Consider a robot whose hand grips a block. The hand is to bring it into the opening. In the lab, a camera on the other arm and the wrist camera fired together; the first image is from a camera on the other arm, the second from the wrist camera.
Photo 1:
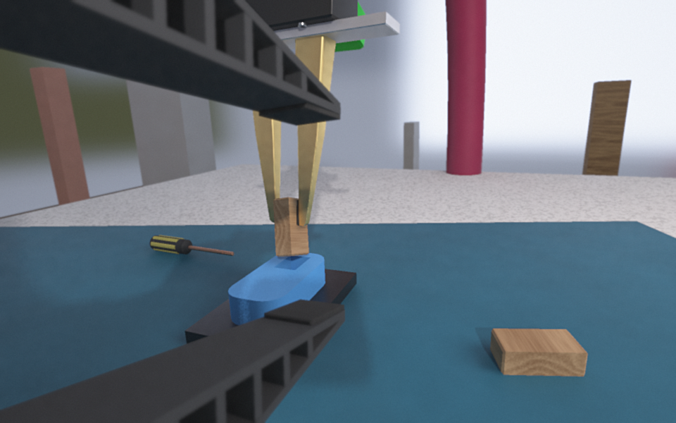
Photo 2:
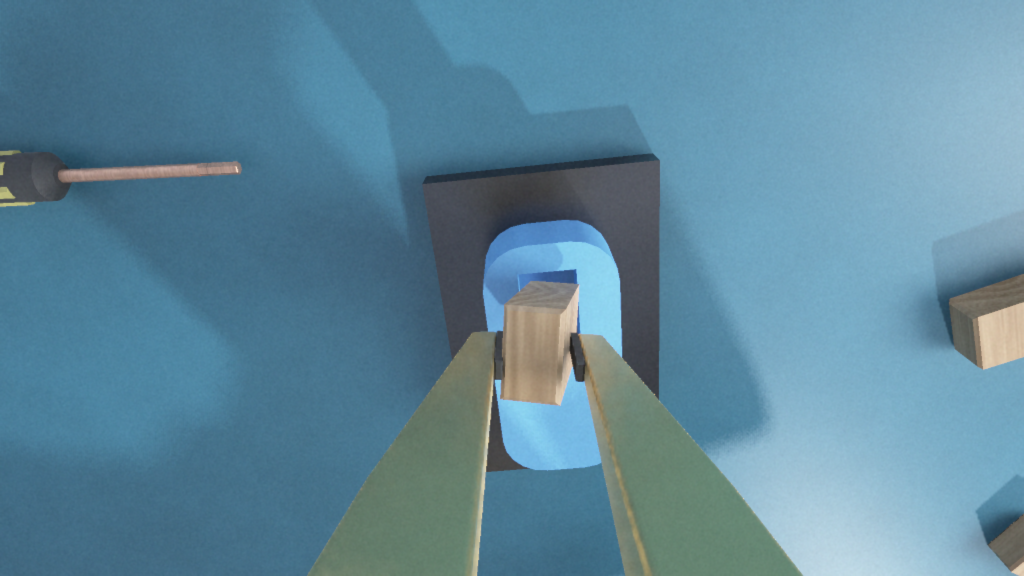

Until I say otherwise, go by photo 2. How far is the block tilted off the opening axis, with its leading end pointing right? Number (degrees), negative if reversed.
8
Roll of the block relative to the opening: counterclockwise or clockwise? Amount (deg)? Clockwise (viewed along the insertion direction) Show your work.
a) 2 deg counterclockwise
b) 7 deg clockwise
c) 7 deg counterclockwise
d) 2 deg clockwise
Across its leading end, its midline runs from (533, 317) to (573, 321)
Matched to the opening, that would run from (533, 320) to (573, 318)
So it's rolled about 7° clockwise
=> b
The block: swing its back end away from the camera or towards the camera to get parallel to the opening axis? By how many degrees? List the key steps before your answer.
Leading end at (553, 319)
30 mm back along its center line: (535, 349)
If it were straight, that would be at (563, 391)
The difference has a component of 39.7 px towards the camera
At about 4.3 px/mm, that's 39.7 / 4.3 = 9.2 mm
Its back end leans asin(9.2 / 30) = 18° that way, so its leading end points away from the camera
=> away, 18 deg
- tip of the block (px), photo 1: (292, 255)
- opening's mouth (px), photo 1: (292, 262)
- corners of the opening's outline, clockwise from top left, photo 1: (273, 267), (290, 255), (310, 257), (295, 270)
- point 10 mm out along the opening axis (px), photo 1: (291, 247)
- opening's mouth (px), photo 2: (550, 310)
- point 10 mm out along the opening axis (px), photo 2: (552, 330)
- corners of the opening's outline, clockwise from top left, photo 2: (517, 274), (576, 269), (581, 344), (525, 349)
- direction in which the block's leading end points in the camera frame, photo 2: [0.18, -0.14, 0.97]
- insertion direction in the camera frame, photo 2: [0.00, -0.43, 0.90]
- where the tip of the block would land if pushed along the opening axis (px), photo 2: (552, 311)
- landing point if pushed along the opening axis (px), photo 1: (293, 262)
